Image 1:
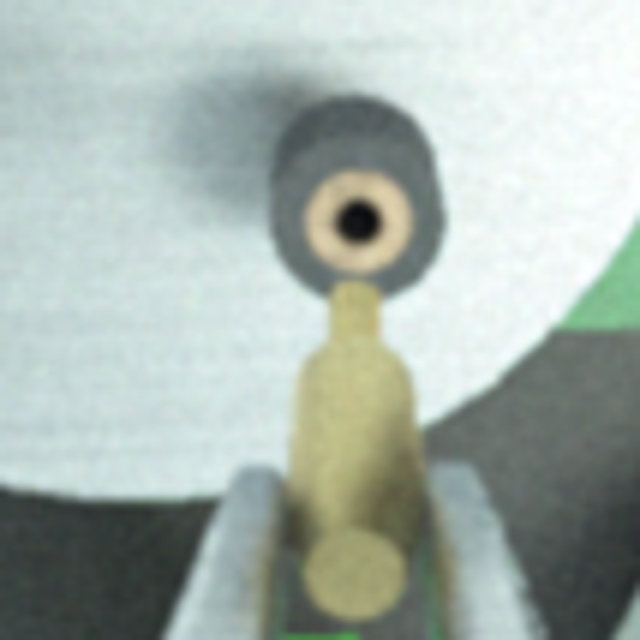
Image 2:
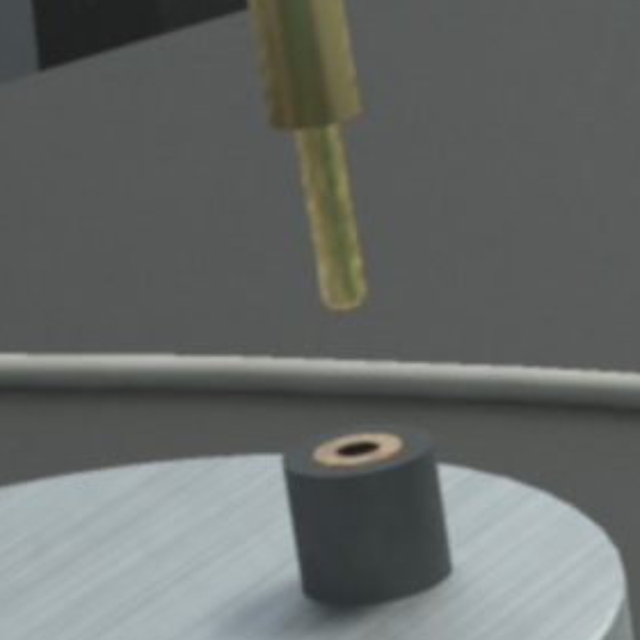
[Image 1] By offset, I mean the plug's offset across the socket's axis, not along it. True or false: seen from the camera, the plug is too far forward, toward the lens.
False

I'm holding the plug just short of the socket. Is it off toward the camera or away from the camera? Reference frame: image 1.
It's off away from the camera.

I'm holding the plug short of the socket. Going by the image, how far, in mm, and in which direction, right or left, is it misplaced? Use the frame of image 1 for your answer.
1 mm, left

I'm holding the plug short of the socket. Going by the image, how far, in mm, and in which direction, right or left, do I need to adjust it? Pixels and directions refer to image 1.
1 mm, right

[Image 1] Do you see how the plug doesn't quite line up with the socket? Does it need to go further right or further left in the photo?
It needs to go further right.
